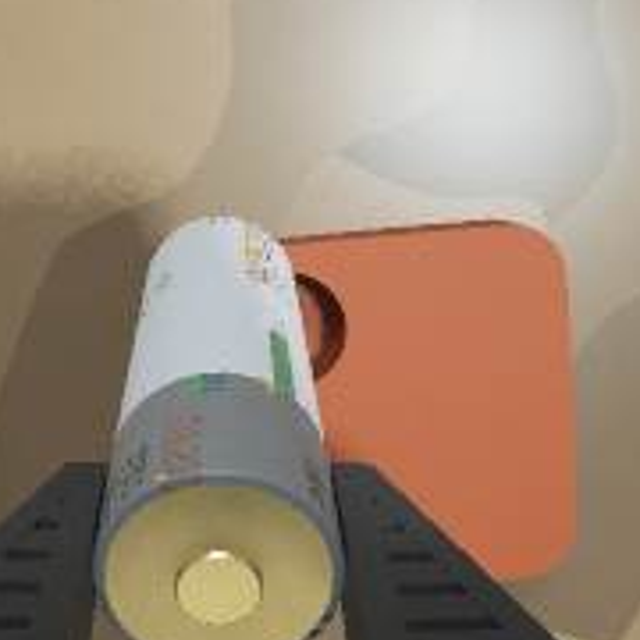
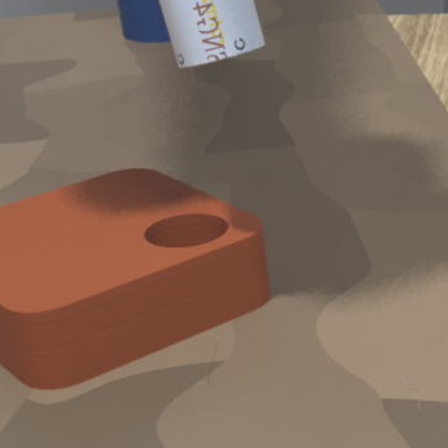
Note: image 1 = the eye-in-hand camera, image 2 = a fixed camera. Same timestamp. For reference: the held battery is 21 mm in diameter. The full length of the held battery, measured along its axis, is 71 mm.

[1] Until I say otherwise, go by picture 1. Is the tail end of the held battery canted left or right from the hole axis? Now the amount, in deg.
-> 3.7 degrees right
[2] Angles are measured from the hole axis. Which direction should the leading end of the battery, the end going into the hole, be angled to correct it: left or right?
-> right
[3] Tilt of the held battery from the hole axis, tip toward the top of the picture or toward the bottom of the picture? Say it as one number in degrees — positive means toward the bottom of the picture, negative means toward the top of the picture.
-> -13.5
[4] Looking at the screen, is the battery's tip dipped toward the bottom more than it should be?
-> No
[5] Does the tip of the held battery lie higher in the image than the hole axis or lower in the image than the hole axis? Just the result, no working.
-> Higher
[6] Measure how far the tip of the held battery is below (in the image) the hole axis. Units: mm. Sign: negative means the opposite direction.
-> -13.6
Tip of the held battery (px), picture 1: (220, 286)
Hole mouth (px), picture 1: (288, 330)
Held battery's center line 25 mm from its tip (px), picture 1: (220, 358)
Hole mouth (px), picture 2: (186, 230)
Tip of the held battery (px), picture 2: (222, 57)
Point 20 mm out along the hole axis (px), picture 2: (175, 157)
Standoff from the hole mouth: 46.0 mm
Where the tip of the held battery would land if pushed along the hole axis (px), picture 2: (243, 236)
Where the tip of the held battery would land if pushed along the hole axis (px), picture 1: (236, 258)
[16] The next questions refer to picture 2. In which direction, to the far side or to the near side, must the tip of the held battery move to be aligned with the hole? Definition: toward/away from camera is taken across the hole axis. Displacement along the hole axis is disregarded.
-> Far side
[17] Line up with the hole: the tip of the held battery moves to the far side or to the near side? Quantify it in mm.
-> 8.4 mm to the far side
